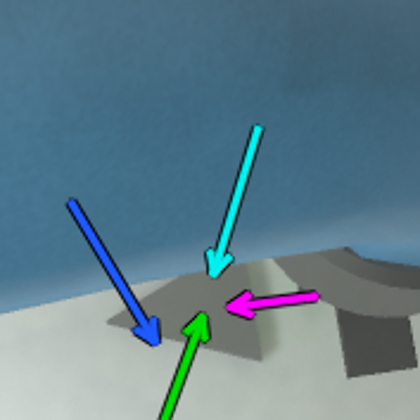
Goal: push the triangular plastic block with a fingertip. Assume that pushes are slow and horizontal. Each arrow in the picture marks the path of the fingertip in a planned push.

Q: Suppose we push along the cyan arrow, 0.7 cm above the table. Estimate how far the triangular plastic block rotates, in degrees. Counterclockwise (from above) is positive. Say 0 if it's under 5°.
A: -19
